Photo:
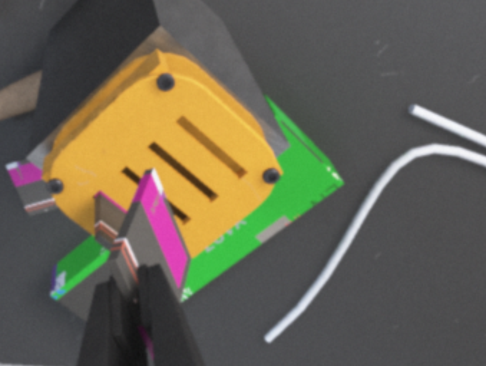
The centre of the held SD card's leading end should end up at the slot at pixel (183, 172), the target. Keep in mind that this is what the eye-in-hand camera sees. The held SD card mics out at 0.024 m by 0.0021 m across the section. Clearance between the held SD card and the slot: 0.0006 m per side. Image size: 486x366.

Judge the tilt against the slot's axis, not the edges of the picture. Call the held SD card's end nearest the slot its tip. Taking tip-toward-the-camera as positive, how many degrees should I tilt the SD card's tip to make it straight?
4 degrees
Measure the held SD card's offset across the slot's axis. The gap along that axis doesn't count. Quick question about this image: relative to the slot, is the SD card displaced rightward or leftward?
It's displaced leftward.
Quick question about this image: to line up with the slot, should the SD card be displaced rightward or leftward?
It should be displaced rightward.
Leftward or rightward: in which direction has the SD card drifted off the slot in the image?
Leftward
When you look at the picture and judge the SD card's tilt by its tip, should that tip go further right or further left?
The tip should go further left.
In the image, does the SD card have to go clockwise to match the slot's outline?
No.
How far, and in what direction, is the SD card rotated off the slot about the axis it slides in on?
24 degrees clockwise
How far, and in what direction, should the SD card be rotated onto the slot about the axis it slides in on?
24 degrees counterclockwise
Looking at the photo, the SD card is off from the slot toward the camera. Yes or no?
Yes
